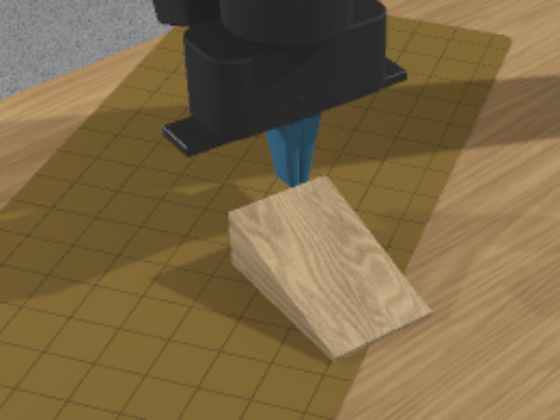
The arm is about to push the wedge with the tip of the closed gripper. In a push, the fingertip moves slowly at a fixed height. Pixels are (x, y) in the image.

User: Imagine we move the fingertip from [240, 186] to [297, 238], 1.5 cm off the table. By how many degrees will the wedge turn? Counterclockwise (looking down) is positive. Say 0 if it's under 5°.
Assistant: 0
